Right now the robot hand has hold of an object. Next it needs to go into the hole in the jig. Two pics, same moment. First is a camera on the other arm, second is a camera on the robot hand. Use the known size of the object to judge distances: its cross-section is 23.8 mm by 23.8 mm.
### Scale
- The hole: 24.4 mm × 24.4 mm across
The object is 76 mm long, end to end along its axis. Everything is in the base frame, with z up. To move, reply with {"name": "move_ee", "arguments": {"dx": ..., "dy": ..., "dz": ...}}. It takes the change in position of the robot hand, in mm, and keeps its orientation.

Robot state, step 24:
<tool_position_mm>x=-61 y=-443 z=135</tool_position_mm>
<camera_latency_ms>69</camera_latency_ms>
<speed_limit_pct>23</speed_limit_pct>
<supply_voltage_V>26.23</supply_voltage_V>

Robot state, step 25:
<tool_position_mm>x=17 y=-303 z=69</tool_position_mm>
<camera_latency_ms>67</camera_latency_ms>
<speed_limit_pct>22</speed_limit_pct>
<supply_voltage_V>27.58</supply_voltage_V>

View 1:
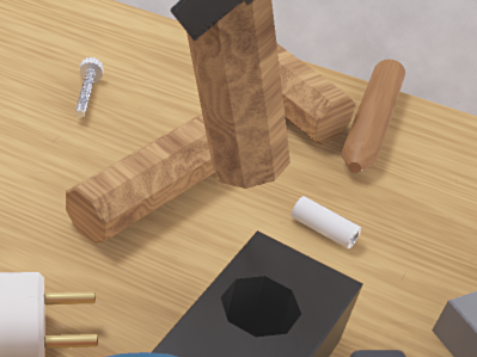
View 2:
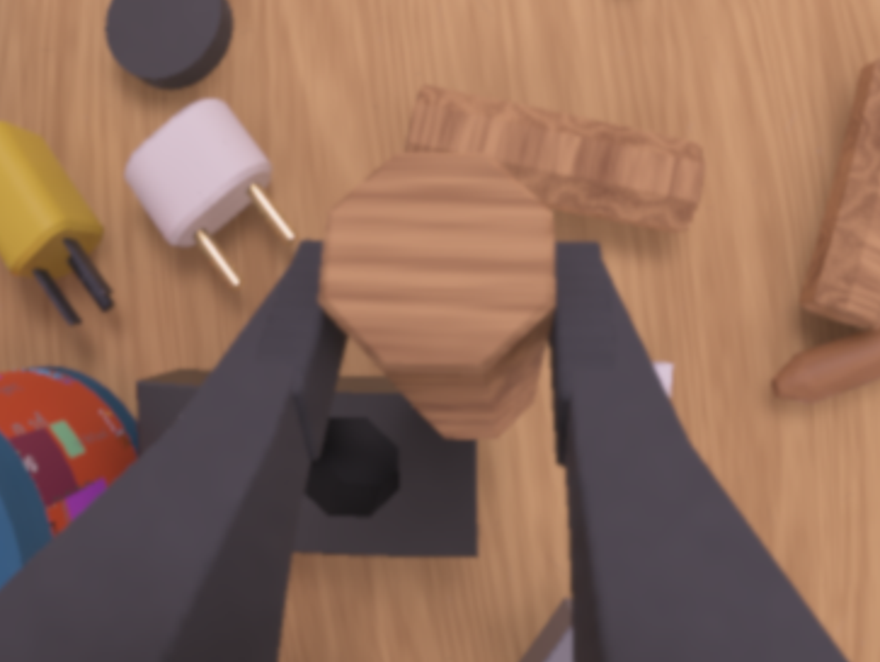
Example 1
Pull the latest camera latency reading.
67 ms

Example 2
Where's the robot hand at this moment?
x=17 y=-303 z=69

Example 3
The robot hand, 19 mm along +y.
{"name": "move_ee", "arguments": {"dx": 0, "dy": 19, "dz": 0}}
